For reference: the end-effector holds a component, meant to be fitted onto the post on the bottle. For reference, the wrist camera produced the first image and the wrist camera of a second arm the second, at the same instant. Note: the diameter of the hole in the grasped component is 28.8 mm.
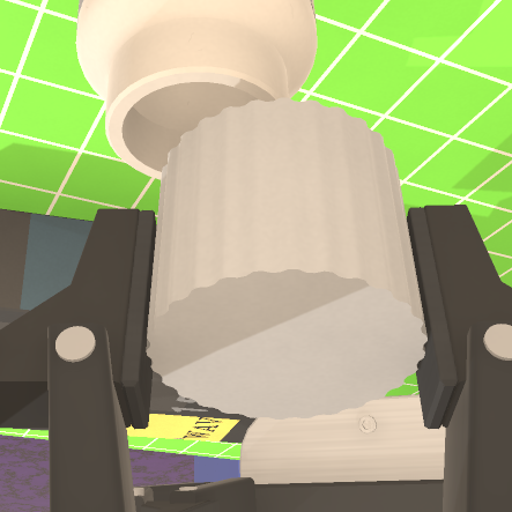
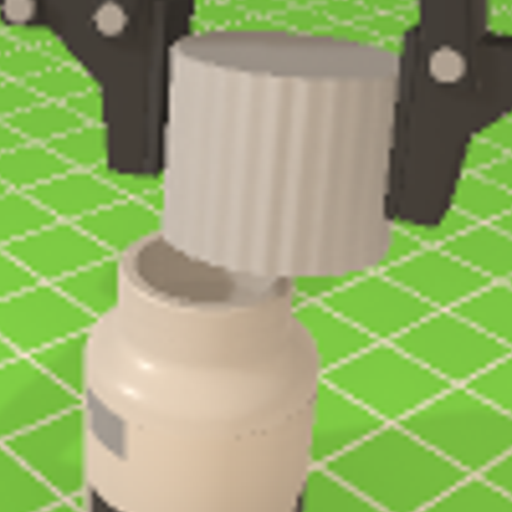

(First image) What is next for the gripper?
Swing the component's back end 2.1° right and 8.8° to the far side, pivoting on its leading end. Shift the component 11 mm left and 2 mm to the near side. Then slide it straight on.

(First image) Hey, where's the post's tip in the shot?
(198, 133)

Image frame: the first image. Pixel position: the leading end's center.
(278, 188)

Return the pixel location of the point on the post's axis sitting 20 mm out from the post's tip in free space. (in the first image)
(200, 249)

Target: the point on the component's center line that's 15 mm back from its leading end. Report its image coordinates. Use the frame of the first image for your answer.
(281, 270)

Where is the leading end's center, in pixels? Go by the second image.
(275, 236)

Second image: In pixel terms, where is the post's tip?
(207, 264)

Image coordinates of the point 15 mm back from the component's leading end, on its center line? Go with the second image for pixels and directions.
(284, 140)

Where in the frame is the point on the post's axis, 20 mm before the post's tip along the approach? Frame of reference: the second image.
(214, 149)

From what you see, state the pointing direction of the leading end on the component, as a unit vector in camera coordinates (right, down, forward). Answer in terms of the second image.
[-0.07, 0.93, 0.37]

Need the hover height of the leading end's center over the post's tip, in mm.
9

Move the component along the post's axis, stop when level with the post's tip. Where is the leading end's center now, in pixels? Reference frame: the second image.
(271, 287)

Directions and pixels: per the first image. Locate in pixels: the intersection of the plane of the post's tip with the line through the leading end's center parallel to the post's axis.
(274, 140)
